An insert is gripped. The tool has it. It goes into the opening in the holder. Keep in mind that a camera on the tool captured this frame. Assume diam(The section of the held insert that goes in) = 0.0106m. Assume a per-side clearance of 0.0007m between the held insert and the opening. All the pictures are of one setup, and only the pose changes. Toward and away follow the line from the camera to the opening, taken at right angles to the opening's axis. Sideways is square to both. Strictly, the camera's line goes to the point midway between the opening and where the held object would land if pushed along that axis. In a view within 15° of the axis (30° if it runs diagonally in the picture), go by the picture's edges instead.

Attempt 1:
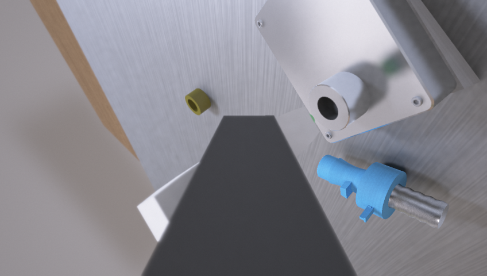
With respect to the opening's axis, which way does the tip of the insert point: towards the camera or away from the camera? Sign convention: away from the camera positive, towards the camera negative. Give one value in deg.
15.3
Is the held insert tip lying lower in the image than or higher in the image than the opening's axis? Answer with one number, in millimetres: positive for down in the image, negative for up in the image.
0
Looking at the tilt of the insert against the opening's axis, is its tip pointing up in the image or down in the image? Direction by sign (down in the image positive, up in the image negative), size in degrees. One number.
0.0
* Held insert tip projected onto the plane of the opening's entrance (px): [327, 107]
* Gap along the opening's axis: 13 mm

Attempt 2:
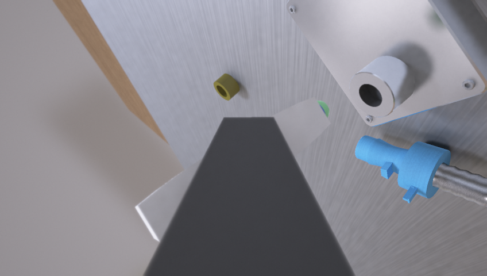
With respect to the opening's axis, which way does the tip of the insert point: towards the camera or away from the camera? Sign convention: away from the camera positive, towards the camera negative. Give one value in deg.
6.6
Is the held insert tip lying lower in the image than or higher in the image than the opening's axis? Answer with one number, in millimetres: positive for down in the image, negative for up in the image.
-8
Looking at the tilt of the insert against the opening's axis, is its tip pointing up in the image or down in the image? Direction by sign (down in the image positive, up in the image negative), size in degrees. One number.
3.3
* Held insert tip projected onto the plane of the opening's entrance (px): [365, 75]
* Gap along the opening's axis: 28 mm
